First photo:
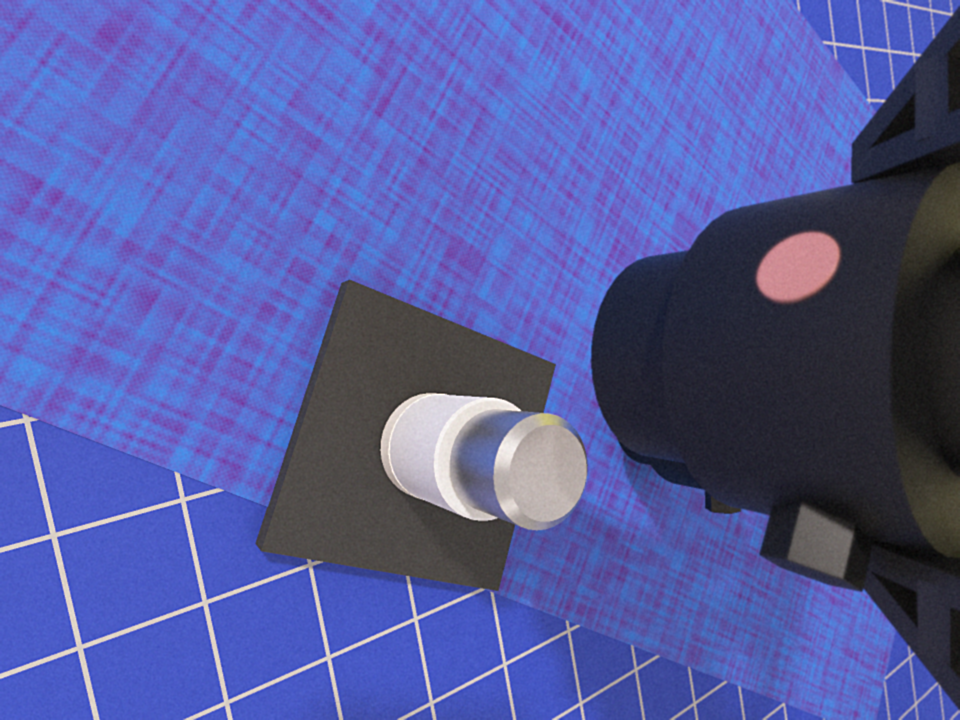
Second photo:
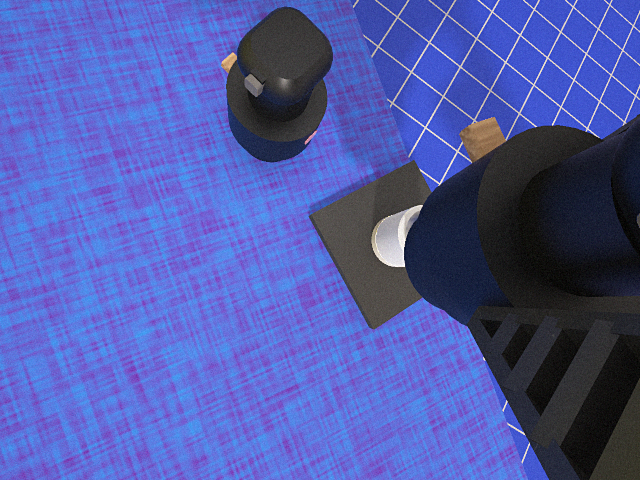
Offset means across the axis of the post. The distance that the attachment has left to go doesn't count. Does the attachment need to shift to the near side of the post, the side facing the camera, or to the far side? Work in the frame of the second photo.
far
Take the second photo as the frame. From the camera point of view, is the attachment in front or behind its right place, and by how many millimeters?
In front, 19.6 mm
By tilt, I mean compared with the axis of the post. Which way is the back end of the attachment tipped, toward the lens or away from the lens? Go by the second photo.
Toward the lens
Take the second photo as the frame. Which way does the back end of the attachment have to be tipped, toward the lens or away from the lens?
Away from the lens
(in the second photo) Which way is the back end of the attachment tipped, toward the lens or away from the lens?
Toward the lens
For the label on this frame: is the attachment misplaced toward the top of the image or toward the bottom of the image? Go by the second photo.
Bottom
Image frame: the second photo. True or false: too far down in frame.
True
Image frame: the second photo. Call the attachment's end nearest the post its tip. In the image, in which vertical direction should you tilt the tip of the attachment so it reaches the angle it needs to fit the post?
Up
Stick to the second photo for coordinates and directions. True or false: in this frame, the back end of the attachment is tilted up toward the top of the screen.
True
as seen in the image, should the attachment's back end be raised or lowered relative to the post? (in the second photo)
it should be lowered.
